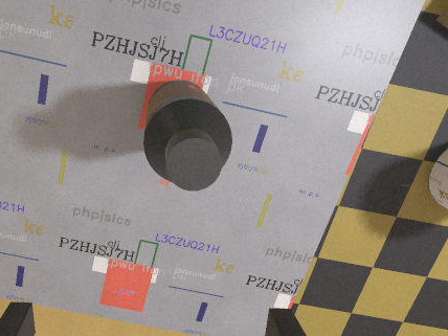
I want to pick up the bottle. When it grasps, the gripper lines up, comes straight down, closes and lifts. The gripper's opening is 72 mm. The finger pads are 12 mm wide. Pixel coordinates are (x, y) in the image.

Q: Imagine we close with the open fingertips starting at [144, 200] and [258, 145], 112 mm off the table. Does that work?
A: No.
